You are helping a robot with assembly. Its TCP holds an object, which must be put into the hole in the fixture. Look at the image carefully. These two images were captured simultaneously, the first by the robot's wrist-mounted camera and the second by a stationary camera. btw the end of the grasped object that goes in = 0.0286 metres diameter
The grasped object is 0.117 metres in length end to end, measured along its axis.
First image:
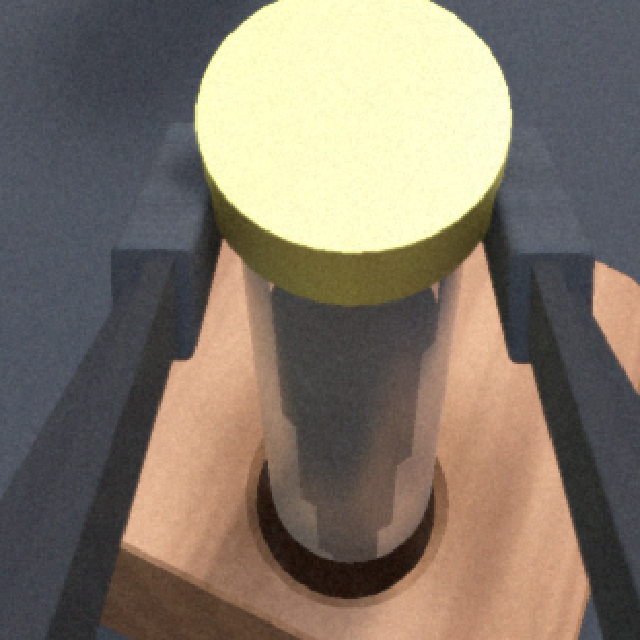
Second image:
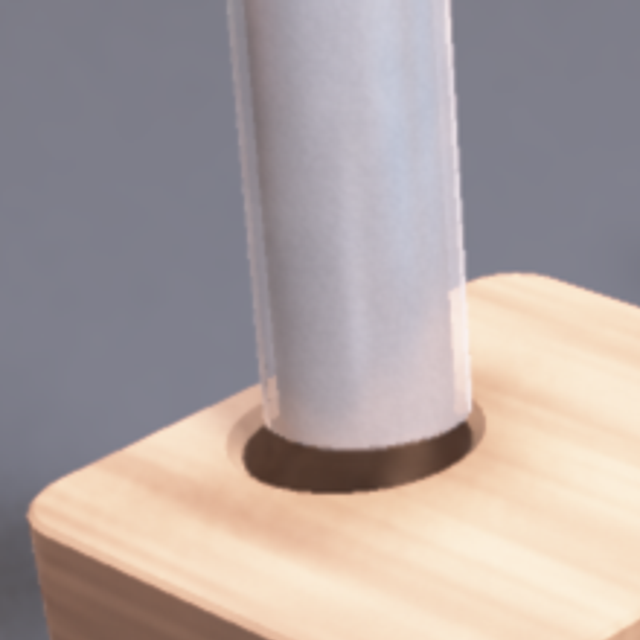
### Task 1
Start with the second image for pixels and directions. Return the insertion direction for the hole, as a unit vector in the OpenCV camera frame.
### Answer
[0.07, 0.83, 0.55]
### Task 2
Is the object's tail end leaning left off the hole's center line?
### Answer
No
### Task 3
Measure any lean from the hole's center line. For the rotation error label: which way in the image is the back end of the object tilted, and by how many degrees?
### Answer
Right, 2.0°
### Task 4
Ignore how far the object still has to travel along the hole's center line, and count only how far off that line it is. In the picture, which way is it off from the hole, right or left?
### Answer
right
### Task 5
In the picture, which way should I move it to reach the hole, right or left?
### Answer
left
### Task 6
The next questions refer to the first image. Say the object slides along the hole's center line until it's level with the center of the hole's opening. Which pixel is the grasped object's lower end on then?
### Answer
[349, 481]
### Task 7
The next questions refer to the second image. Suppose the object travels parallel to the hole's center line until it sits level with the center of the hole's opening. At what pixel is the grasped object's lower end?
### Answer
[370, 435]
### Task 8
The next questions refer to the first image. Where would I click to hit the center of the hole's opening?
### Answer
[347, 495]
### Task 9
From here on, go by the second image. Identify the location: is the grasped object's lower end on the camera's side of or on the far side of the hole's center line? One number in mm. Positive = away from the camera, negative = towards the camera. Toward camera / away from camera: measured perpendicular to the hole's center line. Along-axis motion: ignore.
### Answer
-1.3
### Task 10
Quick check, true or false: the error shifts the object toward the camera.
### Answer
True
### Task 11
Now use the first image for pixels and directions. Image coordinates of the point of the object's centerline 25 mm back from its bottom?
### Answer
[351, 423]
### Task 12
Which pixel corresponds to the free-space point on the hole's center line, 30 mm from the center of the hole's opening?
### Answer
[367, 430]
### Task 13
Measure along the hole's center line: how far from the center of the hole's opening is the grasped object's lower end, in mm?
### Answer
2.9 mm
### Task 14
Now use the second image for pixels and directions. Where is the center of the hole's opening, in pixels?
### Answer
[356, 432]
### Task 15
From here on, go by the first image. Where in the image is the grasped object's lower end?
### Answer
[350, 476]
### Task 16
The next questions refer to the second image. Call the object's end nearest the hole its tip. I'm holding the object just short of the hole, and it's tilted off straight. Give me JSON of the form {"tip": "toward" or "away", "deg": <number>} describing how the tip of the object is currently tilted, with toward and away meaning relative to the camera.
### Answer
{"tip": "toward", "deg": 5.7}
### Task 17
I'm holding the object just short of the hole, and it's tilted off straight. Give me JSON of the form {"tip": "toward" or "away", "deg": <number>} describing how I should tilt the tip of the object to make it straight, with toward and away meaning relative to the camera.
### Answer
{"tip": "away", "deg": 5.7}
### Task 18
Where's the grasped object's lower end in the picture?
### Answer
[368, 416]
